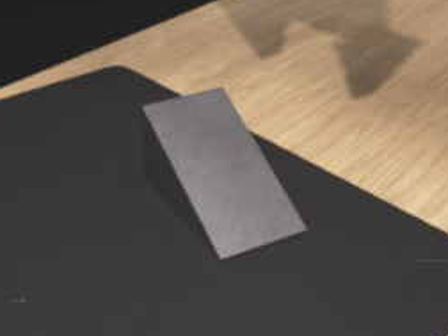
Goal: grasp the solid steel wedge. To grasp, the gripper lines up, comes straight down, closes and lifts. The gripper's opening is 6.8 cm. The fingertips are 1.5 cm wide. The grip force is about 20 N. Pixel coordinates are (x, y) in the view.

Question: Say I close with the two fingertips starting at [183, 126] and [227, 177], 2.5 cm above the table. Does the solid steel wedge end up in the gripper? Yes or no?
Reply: No
